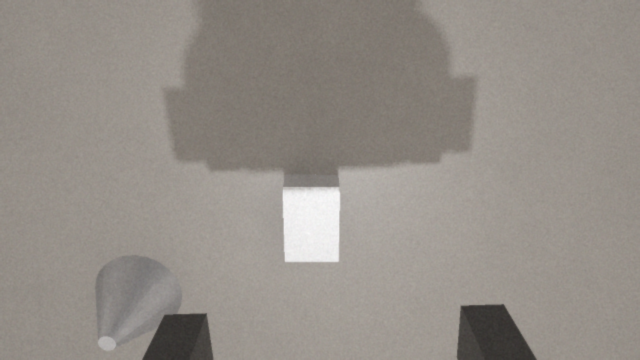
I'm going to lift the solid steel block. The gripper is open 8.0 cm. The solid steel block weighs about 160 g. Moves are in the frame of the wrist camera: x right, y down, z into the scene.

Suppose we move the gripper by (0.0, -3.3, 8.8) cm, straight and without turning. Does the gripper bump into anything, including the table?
No

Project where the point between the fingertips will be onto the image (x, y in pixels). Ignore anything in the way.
(329, 212)

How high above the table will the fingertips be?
1.3 cm

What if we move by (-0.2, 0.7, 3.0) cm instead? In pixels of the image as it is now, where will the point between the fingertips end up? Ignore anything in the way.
(325, 326)

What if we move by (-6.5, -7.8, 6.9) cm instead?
(190, 120)

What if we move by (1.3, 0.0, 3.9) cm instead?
(362, 303)
